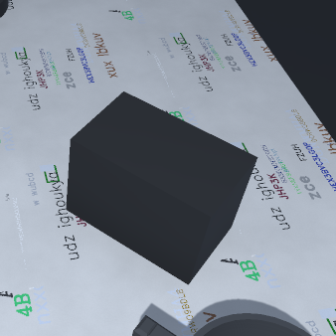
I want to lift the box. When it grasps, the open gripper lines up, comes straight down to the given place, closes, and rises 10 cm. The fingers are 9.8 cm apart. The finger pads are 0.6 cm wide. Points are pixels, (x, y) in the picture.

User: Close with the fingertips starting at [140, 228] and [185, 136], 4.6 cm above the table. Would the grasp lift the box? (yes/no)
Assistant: yes
